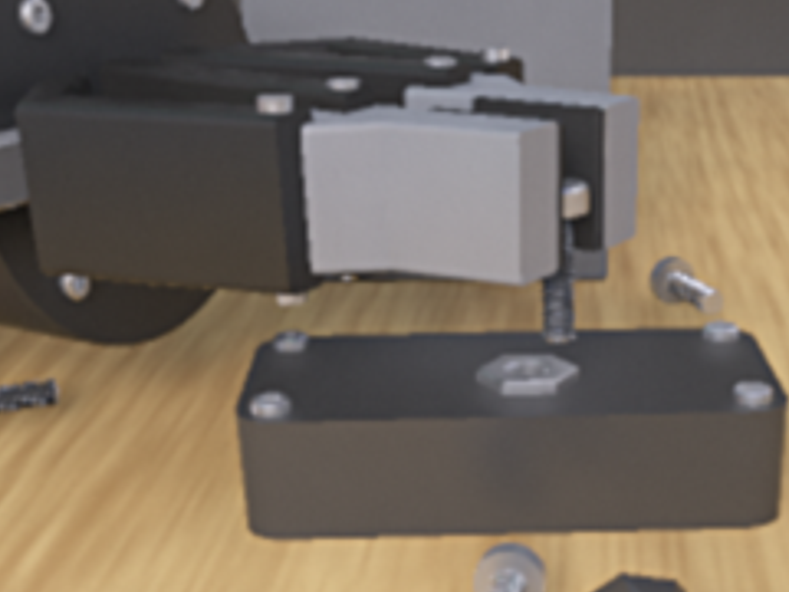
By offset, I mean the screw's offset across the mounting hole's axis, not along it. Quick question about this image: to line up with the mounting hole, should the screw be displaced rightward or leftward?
It should be displaced leftward.
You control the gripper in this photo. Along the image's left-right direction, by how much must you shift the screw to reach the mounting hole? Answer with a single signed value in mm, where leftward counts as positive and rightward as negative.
+5 mm
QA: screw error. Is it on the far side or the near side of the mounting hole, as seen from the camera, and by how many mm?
Near side, 2 mm
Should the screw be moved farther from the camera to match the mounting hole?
Yes
